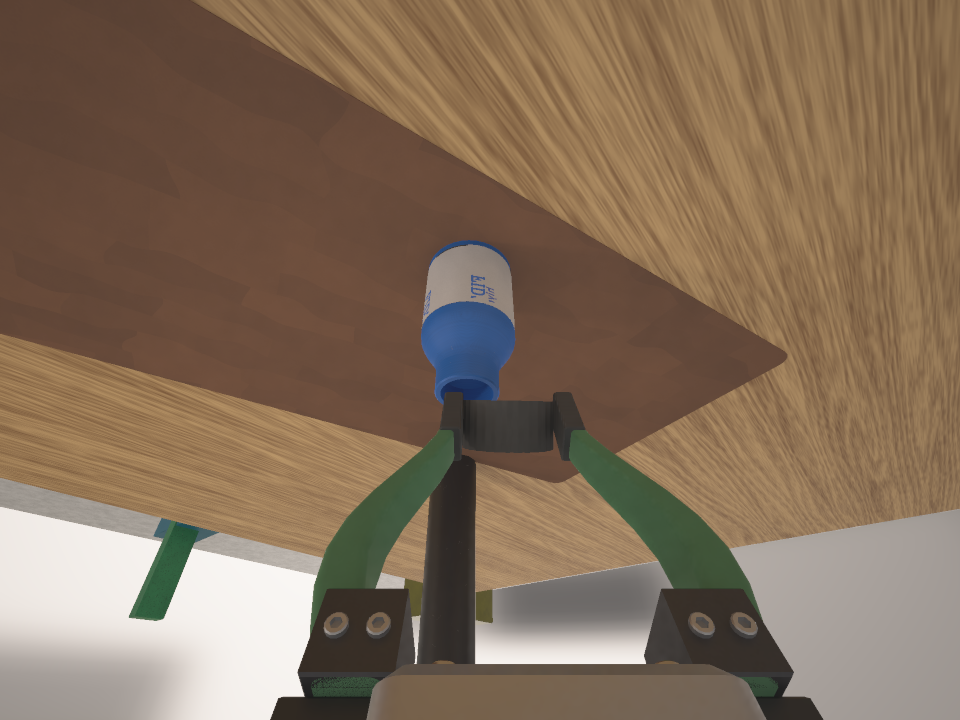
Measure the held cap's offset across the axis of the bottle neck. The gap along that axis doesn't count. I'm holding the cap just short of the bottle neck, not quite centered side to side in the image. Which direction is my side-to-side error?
Rightward.
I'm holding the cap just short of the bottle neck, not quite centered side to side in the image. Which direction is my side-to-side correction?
Leftward.
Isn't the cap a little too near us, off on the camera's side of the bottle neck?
Yes
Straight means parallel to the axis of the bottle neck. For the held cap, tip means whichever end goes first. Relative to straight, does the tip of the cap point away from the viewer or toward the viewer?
toward
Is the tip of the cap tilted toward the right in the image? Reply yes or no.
yes
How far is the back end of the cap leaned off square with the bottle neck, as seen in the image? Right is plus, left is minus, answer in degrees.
-2°
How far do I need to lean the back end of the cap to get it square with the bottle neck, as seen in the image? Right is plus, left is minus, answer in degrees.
2°
